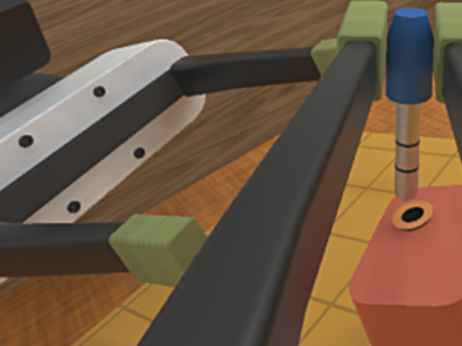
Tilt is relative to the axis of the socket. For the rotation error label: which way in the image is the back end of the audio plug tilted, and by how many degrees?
Right, 17.2°

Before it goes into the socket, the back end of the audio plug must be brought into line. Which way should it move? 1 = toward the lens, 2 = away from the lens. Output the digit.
2
